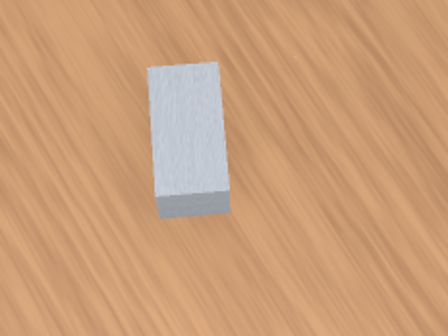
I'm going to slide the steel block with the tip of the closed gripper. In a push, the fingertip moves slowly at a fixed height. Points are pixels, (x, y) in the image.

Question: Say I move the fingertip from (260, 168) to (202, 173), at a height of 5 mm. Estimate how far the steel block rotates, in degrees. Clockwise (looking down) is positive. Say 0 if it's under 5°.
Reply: 31
